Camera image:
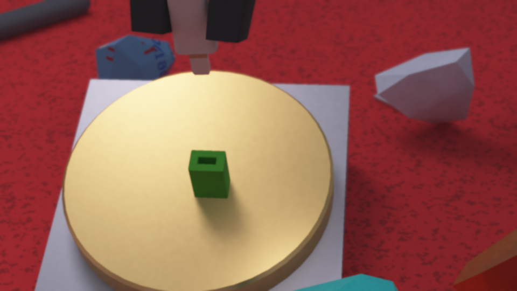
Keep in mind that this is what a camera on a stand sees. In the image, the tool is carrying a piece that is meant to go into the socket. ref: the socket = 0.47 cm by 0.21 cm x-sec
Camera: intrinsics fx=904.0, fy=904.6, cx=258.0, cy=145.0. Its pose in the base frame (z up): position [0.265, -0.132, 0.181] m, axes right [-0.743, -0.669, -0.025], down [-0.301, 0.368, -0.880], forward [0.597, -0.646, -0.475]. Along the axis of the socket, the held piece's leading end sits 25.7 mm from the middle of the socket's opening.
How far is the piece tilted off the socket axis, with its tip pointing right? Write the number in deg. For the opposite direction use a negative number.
1
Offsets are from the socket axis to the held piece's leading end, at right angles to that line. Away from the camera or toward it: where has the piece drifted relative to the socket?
Away from it
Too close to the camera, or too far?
Too far.
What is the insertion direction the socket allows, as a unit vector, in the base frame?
[0.25, -0.35, -0.91]
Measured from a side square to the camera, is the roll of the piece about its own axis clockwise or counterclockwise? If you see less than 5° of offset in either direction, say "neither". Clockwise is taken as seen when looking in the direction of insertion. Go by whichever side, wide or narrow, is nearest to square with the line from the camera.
clockwise
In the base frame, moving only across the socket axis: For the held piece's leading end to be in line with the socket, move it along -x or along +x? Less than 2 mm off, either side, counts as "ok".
-x
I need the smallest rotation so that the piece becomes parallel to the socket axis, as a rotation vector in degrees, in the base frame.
[-2, -3, 1]
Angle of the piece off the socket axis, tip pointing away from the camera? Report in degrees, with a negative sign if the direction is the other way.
-4
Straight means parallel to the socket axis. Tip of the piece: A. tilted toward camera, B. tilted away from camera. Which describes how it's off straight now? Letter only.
A
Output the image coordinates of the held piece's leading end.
(202, 73)
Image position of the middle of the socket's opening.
(206, 160)
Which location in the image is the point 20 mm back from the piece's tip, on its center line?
(189, 9)
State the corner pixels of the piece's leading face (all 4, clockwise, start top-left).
(195, 71), (209, 71), (208, 74), (194, 75)
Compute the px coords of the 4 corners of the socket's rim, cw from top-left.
(198, 156), (216, 157), (215, 164), (197, 163)
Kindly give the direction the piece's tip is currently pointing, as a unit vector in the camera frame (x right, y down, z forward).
[0.09, 0.65, 0.76]
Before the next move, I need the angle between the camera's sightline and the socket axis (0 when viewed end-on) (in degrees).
36°
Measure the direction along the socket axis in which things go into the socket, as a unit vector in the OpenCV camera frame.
[0.07, 0.60, 0.80]
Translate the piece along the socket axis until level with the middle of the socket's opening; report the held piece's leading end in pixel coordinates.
(213, 138)
